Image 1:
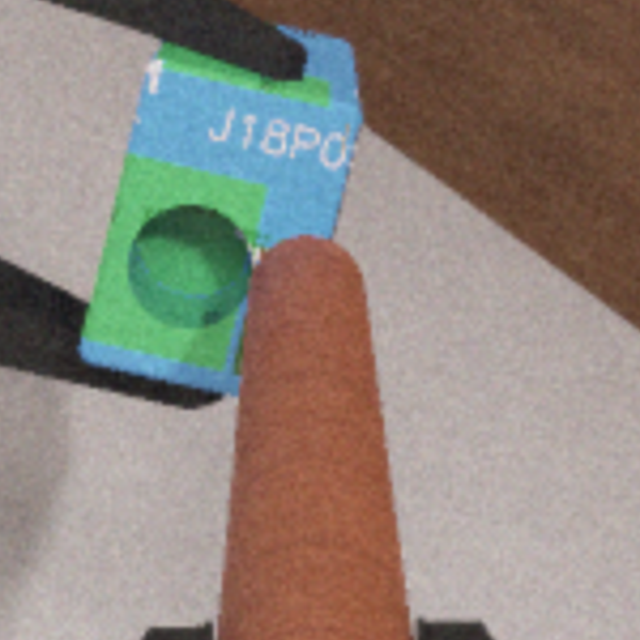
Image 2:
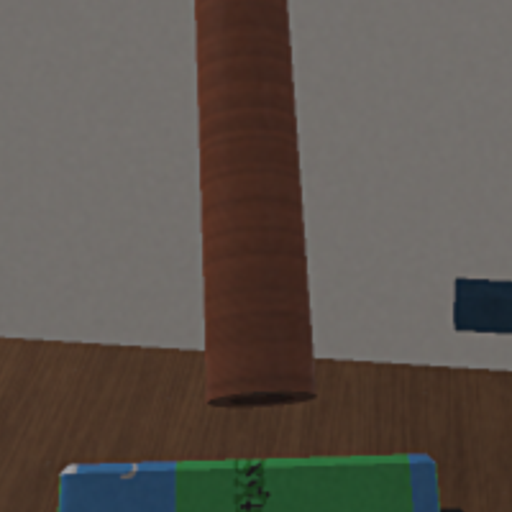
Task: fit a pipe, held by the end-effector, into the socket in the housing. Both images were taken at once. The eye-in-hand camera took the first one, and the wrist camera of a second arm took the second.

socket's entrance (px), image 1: (190, 267)
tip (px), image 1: (307, 293)
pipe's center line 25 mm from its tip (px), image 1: (308, 348)
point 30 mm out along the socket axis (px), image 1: (176, 335)
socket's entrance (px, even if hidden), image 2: (290, 467)
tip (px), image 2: (261, 399)
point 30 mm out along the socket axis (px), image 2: (283, 242)
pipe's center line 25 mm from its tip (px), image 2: (253, 234)
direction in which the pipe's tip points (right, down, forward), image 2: [0.06, 0.89, -0.46]
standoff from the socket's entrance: 11 mm
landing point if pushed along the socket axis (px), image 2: (263, 478)
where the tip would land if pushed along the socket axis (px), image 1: (306, 270)
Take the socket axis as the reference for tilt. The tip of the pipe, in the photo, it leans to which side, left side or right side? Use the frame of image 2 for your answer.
right
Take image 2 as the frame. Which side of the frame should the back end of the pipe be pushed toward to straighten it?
Right
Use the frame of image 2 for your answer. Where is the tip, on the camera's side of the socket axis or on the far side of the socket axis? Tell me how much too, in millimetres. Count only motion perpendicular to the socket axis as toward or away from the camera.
17 mm to the far side
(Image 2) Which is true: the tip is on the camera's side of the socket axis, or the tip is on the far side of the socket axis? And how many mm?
17 mm to the far side
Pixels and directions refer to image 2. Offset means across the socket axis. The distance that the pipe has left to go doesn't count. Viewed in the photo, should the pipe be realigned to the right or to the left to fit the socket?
Right
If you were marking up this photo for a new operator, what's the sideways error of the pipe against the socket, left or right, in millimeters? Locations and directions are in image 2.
Left, 4 mm
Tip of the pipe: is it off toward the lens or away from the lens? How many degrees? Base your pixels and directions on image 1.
Away from the lens, 1.9°
